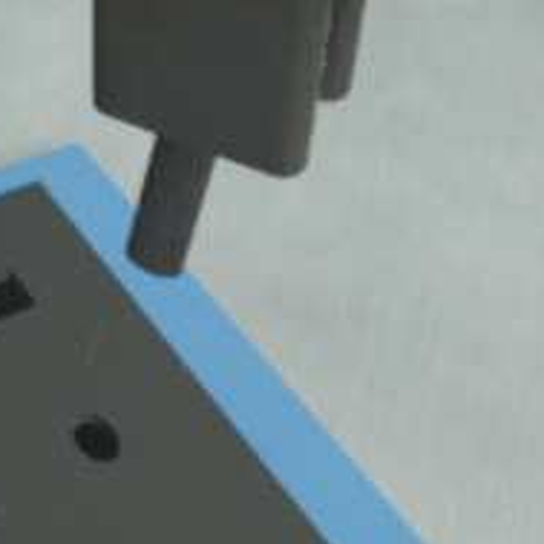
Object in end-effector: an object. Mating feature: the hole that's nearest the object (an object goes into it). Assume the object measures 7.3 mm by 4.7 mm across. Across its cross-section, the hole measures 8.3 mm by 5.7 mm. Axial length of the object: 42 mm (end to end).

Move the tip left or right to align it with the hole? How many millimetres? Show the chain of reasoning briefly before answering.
Tip at [153, 262], hole at [96, 437]
Gap along the axis ≈ 34.0 mm
Pushed straight in, it lands at [125, 443]
Its miss has a component of 30.0 px right
Scale that way ≈ 7.53 px/mm
Offset = 30.0 / 7.53 = 4.0 mm
Final answer: 4.0 mm left

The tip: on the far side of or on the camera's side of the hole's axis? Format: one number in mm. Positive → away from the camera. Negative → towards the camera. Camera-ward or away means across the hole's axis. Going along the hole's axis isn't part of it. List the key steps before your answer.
Tip at [153, 262], hole at [96, 437]
Gap along the axis ≈ 34.0 mm
Pushed straight in, it lands at [125, 443]
Its miss has a component of 1.3 px towards the camera
Scale that way ≈ 6.3 px/mm
Offset = 1.3 / 6.3 = 0.2 mm
Final answer: -0.2

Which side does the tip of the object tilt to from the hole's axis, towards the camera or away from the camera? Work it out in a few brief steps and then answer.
Tip at [153, 262]
10 mm back along its center line: [171, 195]
If it were straight, that would be at [162, 199]
The difference has a component of 5.4 px away from the camera
At about 6.02 px/mm, that's 5.4 / 6.02 = 0.9 mm
Its back end leans asin(0.9 / 10) = 5° that way, so its tip points towards the camera
Final answer: towards

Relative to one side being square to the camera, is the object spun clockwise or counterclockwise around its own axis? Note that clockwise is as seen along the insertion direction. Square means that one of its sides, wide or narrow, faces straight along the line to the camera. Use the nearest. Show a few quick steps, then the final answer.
Across its tip, its midline runs from [126, 249] to [180, 276]
Square to the camera, that would run from [123, 253] to [182, 271]
So it's rolled about 15° clockwise
Final answer: clockwise

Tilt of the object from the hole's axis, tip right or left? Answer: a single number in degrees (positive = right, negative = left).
-6

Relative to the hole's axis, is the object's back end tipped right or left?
right

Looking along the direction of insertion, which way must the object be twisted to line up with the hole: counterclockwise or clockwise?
clockwise

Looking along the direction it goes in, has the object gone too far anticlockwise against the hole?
Yes
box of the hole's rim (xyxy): [72, 413, 120, 462]
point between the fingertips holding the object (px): [222, 98]
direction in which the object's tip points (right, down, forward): [-0.19, 0.84, 0.51]
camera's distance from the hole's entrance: 17.2 cm
